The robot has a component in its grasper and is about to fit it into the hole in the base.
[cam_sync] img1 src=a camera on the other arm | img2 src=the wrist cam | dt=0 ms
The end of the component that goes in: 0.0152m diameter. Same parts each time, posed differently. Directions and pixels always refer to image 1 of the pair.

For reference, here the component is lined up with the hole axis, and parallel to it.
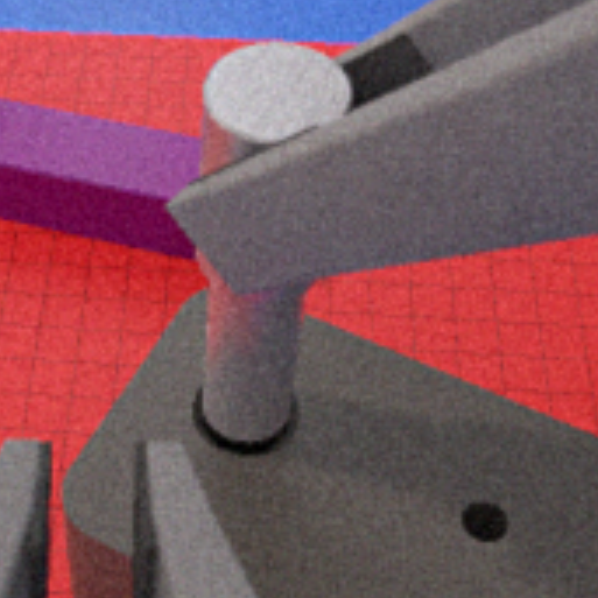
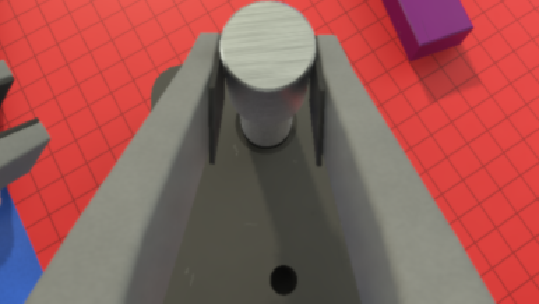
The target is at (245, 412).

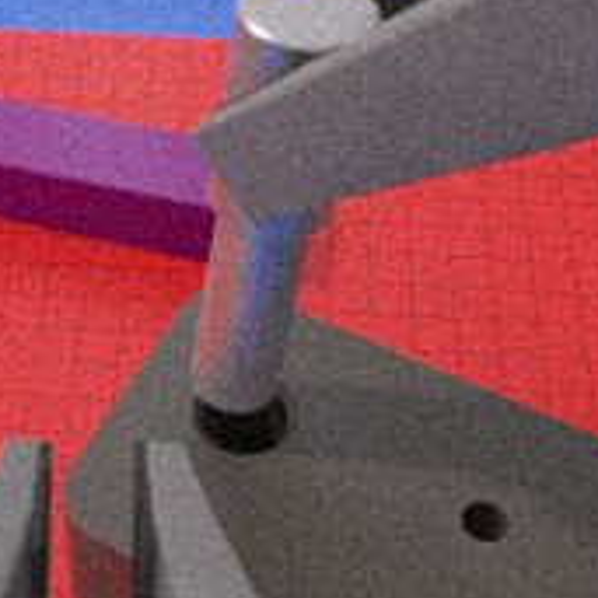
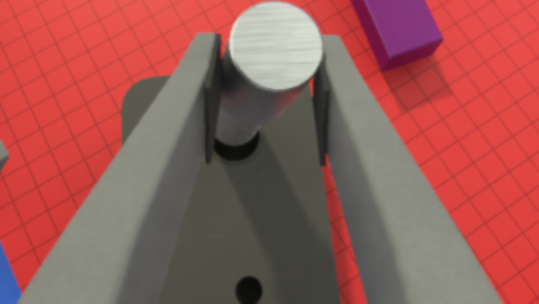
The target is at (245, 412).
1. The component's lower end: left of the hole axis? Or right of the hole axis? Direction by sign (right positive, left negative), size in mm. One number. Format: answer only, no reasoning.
-2.6
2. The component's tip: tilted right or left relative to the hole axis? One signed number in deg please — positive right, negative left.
-4.5
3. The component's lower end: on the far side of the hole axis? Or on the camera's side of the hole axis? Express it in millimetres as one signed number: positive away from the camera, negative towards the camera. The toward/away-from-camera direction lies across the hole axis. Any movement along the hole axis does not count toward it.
1.3
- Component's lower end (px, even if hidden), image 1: (232, 384)
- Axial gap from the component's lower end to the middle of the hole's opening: 6.3 mm

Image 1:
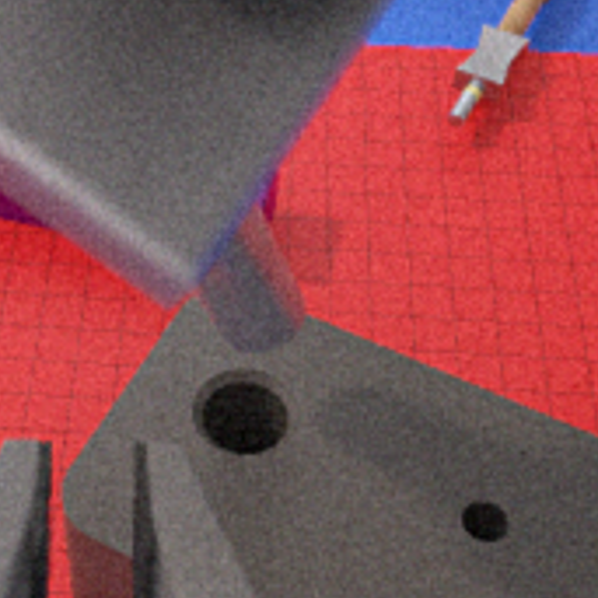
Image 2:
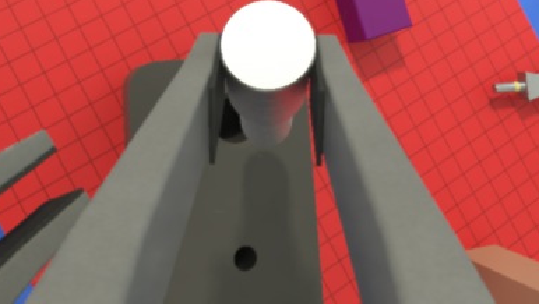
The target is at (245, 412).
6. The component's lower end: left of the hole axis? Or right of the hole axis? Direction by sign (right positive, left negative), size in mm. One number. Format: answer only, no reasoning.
1.4
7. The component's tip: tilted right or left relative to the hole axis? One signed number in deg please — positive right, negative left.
20.3
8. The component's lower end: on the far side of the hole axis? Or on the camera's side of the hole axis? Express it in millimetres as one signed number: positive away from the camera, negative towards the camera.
4.2
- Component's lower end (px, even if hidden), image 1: (264, 318)
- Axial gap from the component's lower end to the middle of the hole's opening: 21.9 mm

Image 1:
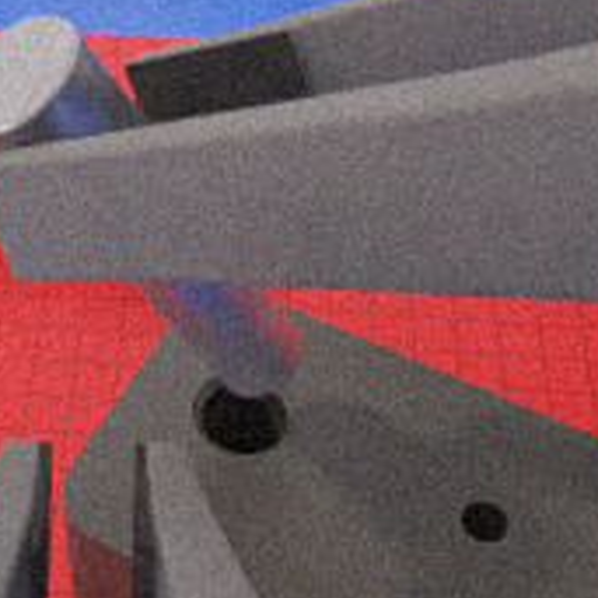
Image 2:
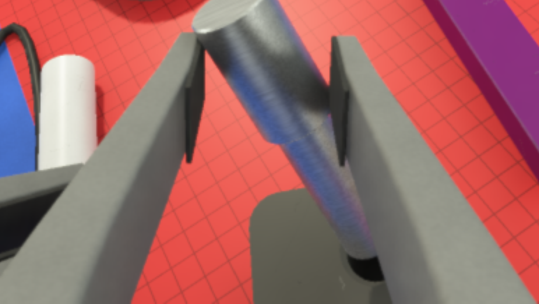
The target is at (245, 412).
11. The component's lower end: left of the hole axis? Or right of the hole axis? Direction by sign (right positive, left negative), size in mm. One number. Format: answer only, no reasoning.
2.4
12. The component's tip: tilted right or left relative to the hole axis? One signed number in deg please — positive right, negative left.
29.0
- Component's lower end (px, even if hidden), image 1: (265, 360)
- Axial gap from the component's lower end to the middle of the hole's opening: 15.9 mm

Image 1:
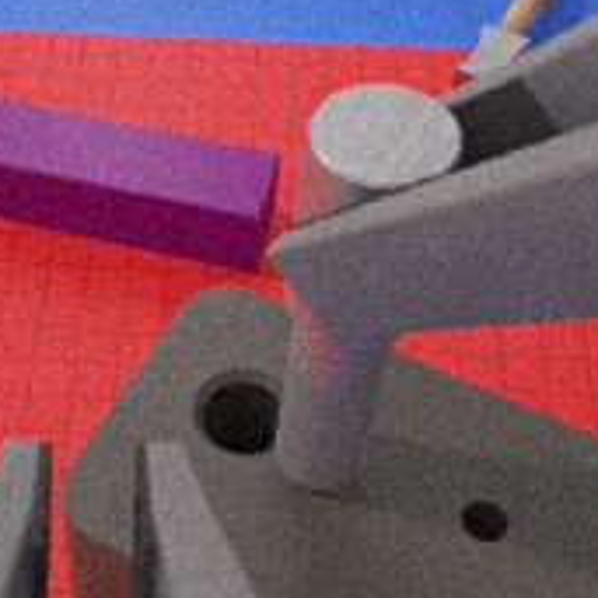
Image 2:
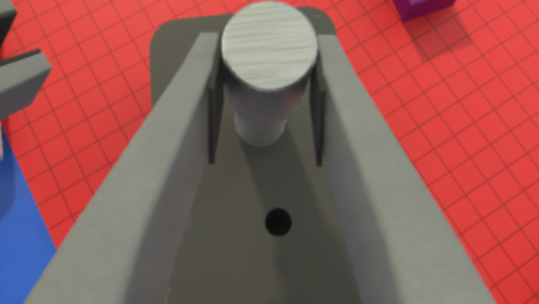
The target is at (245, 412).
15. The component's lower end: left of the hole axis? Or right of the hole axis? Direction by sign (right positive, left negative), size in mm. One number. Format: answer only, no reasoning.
13.5
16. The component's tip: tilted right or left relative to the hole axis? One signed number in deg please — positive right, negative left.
-0.7
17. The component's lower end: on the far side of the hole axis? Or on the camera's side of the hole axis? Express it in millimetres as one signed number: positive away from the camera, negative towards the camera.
-7.0
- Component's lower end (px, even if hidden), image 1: (318, 456)
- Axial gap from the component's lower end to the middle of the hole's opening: 0.3 mm

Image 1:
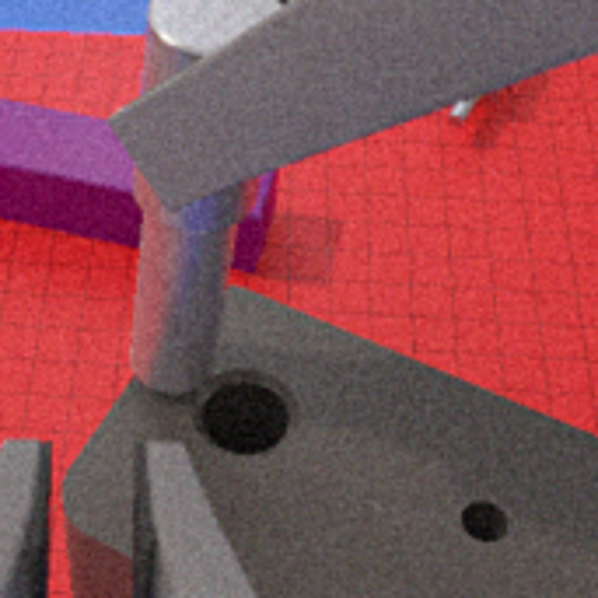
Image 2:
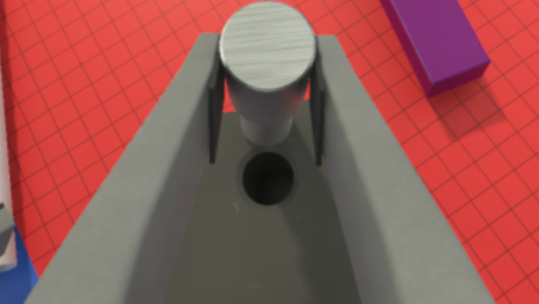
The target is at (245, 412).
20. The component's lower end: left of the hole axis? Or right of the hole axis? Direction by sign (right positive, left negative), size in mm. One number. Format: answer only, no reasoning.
-13.8
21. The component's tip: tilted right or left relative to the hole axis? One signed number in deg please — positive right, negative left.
-4.1
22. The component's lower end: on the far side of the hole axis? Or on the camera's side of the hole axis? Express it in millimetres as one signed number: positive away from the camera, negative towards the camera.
8.5
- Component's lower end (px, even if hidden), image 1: (170, 365)
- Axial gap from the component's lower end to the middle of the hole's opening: 0.9 mm
